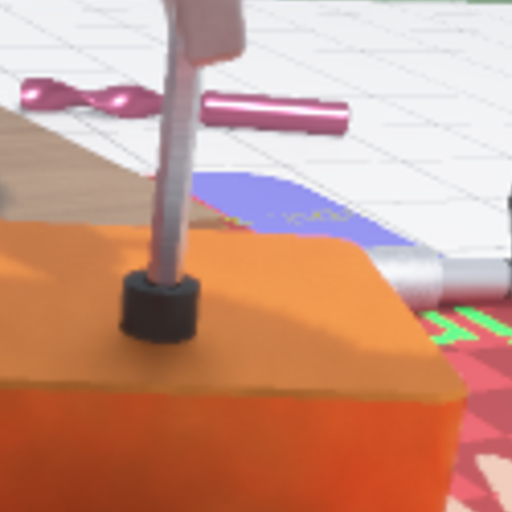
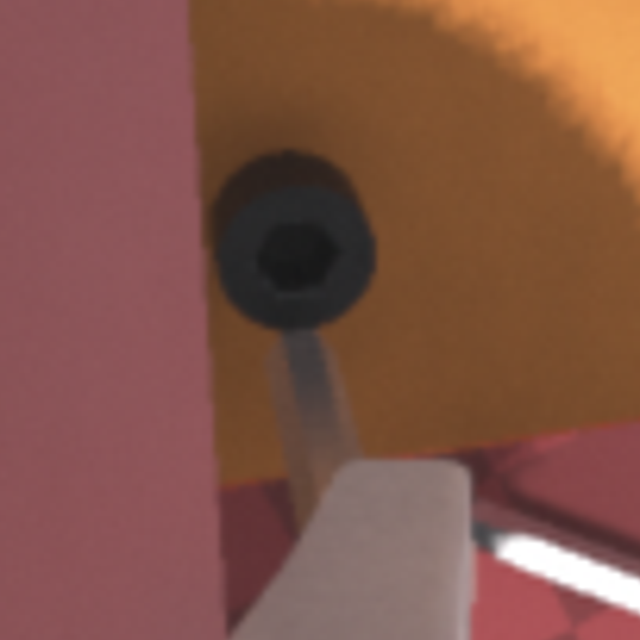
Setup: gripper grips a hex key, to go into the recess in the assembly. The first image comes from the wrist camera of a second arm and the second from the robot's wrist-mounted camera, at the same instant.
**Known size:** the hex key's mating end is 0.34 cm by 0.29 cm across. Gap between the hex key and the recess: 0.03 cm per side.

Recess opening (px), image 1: [162, 281]
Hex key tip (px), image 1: [164, 280]
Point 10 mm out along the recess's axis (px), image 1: [170, 179]
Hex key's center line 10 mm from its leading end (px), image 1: [174, 177]
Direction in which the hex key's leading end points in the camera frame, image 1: [-0.09, 0.83, 0.55]
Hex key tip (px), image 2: [299, 355]
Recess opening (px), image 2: [297, 260]
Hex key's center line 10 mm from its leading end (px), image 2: [326, 468]
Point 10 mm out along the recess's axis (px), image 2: [324, 348]
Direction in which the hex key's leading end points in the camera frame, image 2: [-0.27, -0.35, 0.90]
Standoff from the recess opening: 1.5 mm
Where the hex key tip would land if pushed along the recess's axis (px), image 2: [295, 342]
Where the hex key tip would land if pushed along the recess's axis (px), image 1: [163, 295]
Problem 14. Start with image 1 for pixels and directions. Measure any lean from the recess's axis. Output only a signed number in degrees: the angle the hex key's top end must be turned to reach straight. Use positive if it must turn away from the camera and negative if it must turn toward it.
4.4
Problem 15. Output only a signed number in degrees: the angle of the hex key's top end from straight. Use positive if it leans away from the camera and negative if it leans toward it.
-4.4
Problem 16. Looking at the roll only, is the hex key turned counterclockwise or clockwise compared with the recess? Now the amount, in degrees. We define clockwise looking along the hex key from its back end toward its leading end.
1.8° clockwise
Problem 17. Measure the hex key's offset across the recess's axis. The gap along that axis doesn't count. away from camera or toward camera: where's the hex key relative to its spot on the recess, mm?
toward camera, 4.3 mm
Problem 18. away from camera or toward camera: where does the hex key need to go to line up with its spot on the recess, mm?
away from camera, 4.3 mm
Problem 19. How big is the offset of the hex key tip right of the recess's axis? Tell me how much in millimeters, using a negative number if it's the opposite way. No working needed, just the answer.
0.2
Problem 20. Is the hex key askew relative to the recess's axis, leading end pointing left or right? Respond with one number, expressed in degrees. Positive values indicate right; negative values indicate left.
-0.4
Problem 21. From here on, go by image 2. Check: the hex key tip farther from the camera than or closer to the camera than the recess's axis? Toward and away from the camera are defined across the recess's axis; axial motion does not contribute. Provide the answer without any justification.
Farther
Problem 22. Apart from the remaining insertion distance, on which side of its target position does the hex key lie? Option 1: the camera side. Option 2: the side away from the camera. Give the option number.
2
